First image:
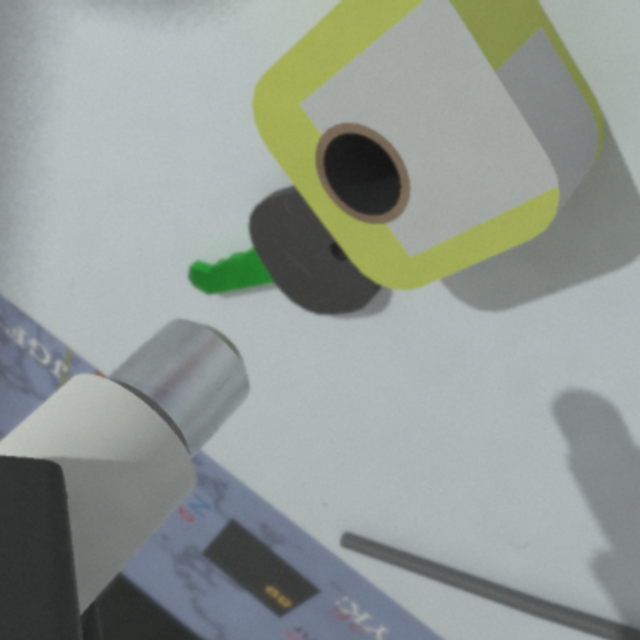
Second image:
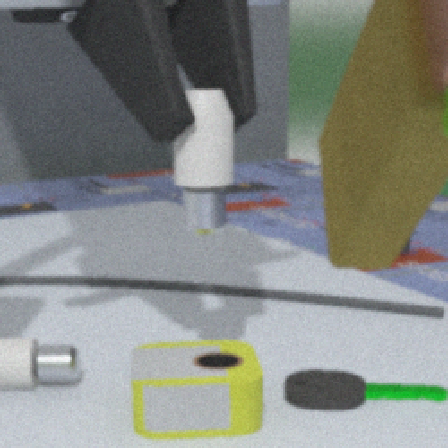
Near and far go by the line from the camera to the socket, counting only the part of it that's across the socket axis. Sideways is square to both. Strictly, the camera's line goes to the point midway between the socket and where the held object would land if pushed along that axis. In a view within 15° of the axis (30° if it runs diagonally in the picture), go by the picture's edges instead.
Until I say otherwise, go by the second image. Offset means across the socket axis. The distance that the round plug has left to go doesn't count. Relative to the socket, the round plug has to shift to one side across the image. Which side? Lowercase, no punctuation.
right
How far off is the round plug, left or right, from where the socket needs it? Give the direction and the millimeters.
3 mm left
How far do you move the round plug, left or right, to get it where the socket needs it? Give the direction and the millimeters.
3 mm right
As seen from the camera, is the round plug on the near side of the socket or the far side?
far
